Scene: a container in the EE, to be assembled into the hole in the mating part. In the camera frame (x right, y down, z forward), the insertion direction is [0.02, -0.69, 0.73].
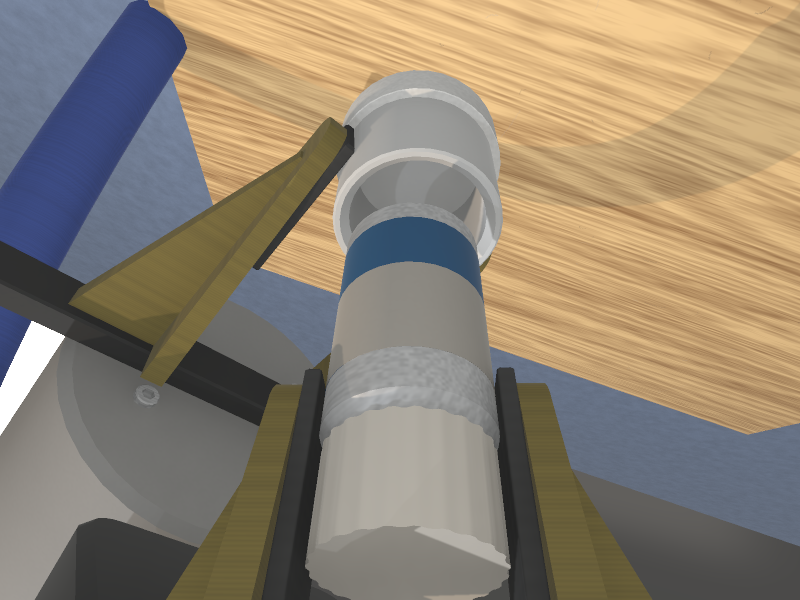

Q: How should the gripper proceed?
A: It's lined up and straight, so guide it straight in.
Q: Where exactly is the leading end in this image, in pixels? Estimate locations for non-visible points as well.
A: [411, 249]
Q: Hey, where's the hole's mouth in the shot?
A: [417, 226]
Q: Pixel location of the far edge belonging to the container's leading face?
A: [411, 288]
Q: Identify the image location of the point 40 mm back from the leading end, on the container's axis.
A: [408, 485]
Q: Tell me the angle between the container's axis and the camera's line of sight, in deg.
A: 38 deg
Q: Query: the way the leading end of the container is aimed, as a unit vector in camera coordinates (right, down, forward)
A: [0.02, -0.68, 0.73]
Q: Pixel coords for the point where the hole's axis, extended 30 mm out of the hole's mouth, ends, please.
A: [416, 364]
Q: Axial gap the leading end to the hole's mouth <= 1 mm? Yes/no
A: no
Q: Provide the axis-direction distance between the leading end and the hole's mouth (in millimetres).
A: 7 mm
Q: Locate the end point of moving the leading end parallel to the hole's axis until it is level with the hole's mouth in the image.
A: [412, 222]
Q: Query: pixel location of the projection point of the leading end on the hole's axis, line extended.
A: [417, 254]
